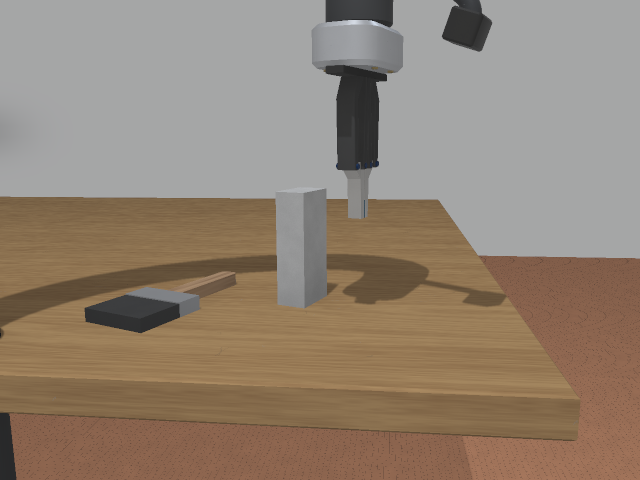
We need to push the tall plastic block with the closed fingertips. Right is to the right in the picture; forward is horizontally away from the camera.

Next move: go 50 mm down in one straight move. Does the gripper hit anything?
No.
